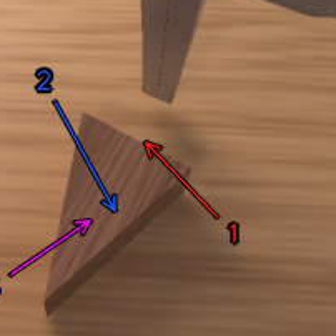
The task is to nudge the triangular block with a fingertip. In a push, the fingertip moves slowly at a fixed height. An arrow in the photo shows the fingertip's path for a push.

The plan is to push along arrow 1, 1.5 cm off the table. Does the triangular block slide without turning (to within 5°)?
No.
